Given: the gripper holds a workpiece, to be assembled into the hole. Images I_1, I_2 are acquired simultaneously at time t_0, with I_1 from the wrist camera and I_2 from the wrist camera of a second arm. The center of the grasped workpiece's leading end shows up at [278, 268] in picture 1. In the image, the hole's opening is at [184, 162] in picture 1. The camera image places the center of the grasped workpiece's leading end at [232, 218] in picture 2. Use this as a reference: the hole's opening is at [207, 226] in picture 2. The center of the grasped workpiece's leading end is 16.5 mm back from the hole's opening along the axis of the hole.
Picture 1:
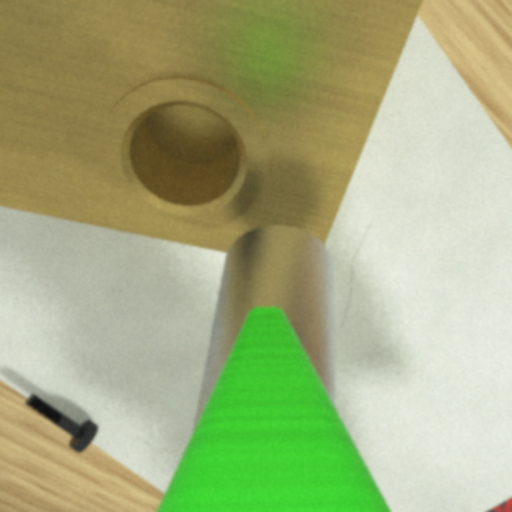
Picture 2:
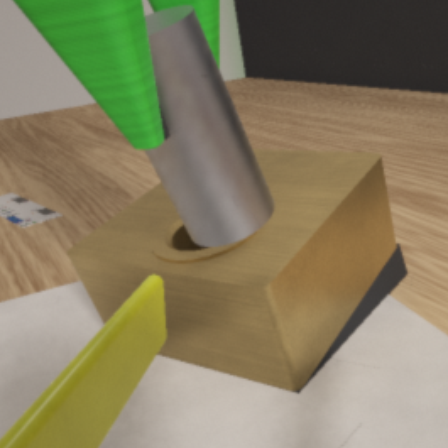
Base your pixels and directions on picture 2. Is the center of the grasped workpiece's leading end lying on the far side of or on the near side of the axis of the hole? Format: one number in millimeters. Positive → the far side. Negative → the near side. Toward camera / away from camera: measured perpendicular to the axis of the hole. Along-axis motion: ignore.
-32.9

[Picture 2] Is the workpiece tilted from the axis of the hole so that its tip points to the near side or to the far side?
Far side

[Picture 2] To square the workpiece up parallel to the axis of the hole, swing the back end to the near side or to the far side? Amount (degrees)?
2 deg to the far side

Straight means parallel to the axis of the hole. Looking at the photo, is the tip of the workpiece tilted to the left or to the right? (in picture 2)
To the right.

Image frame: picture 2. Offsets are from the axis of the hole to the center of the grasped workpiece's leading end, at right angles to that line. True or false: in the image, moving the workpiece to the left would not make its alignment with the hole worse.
True

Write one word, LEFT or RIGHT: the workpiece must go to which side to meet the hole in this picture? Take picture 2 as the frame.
LEFT

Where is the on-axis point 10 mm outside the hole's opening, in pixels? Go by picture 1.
[180, 180]

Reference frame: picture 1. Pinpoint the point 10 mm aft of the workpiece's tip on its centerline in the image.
[276, 294]

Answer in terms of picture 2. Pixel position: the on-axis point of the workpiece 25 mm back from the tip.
[201, 152]

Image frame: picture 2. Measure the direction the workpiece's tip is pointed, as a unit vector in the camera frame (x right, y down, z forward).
[0.29, 0.78, 0.55]

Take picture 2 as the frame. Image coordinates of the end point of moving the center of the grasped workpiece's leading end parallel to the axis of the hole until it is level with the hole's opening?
[246, 259]

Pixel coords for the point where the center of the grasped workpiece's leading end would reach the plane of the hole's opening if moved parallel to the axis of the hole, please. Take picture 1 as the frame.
[277, 233]
